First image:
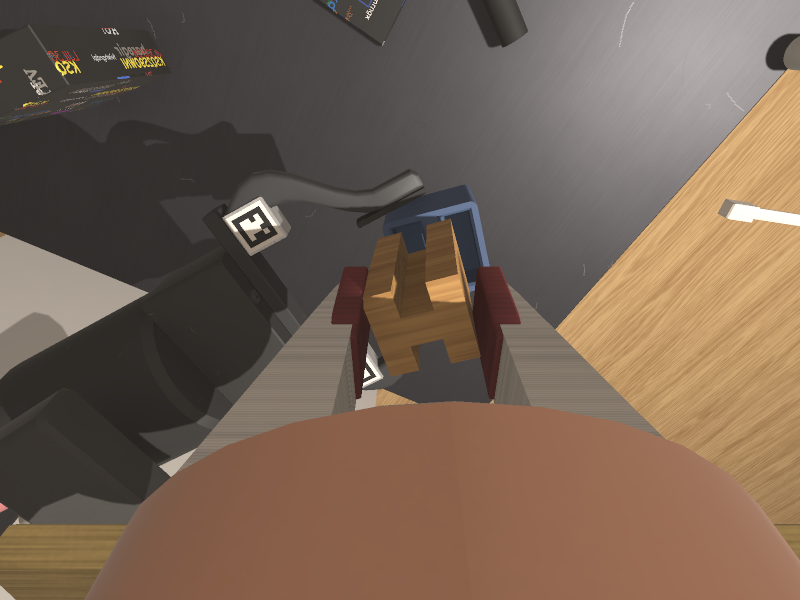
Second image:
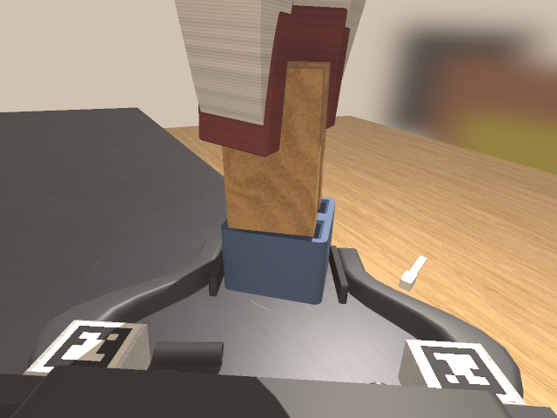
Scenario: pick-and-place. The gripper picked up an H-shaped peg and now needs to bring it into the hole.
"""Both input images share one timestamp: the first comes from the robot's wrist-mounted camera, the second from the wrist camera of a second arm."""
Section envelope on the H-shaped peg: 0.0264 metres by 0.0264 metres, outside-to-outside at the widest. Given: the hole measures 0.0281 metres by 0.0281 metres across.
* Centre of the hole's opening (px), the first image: x=439, y=256
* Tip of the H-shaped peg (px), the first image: x=424, y=262
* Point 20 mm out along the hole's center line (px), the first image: x=441, y=280
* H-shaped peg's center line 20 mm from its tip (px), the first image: x=423, y=286
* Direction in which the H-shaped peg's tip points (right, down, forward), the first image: [0.05, -0.47, 0.88]
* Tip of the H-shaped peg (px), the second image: x=278, y=212
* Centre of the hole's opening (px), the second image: x=283, y=212
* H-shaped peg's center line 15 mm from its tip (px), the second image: x=278, y=170
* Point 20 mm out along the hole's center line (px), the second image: x=284, y=157
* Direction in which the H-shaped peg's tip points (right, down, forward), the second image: [0.00, 0.89, 0.45]
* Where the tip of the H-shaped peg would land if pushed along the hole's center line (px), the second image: x=278, y=219
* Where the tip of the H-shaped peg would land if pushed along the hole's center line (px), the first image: x=424, y=259

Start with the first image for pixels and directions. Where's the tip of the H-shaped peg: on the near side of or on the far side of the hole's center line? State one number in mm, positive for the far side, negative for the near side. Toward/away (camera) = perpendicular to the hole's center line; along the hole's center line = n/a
1

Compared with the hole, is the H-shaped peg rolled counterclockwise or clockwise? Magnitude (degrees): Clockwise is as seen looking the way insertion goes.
1.7 degrees counterclockwise

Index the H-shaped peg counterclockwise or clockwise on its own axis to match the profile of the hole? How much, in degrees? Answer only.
1.7 degrees clockwise

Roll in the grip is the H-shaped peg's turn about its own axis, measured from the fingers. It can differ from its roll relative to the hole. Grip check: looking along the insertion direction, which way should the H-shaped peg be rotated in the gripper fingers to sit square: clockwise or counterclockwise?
Clockwise

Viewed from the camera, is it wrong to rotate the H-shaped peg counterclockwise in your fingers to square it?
Yes

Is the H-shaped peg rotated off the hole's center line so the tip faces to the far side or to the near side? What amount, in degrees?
0.5 degrees to the far side

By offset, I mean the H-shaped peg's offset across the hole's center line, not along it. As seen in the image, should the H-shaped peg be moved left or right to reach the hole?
Right

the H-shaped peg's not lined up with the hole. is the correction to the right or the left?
to the right
